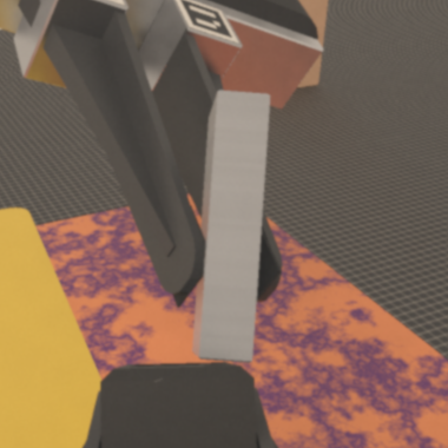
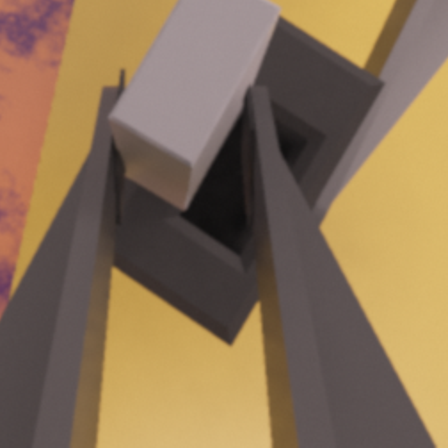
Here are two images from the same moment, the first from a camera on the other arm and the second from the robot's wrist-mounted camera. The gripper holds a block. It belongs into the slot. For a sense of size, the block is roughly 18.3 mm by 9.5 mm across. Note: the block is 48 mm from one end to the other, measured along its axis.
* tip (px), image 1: [220, 357]
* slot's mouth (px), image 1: [167, 364]
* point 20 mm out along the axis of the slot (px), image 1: [164, 260]
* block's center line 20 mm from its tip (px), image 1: [227, 252]
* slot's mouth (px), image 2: [245, 177]
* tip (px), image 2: [187, 135]
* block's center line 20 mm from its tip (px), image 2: [190, 110]
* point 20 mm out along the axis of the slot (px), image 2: [265, 175]
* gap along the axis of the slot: 1.1 mm
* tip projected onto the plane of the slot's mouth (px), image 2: [186, 135]
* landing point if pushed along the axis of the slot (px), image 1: [220, 363]
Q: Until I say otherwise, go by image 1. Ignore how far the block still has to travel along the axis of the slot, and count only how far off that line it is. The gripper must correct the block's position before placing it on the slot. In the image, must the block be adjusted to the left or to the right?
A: To the left
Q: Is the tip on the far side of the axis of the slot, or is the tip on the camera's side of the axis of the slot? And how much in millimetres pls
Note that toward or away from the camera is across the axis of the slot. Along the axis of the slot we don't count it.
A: 0.1 mm to the camera's side
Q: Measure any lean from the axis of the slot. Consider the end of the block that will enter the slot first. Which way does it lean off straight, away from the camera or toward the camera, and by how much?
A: Away from the camera, 3.0°
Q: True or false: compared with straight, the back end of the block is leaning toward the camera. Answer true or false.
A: true
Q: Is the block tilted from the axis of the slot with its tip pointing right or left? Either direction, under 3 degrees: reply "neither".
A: left
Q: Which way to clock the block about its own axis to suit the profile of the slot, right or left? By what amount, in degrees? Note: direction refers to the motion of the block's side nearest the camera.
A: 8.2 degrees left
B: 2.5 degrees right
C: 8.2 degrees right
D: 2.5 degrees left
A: D
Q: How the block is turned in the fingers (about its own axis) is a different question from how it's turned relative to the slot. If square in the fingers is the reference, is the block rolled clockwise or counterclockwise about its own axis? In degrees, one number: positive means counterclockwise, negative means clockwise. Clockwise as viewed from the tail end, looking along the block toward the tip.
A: -29.7
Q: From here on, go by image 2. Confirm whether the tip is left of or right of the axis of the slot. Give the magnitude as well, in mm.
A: 8.3 mm left
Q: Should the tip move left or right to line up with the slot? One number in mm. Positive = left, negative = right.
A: -8.3
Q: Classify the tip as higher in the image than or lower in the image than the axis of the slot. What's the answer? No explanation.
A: higher
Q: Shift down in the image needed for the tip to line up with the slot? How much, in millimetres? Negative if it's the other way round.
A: 5.7
